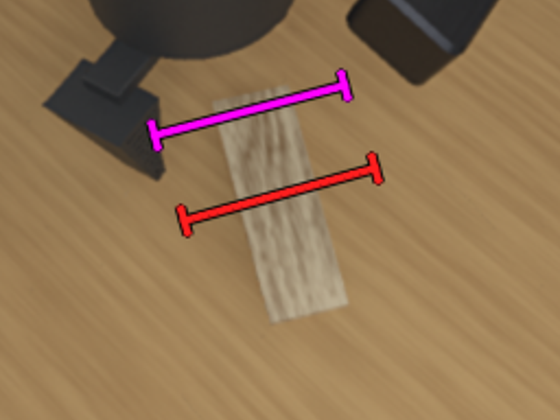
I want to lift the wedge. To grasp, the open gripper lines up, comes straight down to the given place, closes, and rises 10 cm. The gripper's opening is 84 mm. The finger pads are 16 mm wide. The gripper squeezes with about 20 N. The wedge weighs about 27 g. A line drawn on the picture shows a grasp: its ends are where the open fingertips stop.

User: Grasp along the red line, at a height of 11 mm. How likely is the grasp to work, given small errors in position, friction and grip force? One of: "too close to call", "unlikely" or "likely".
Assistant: likely
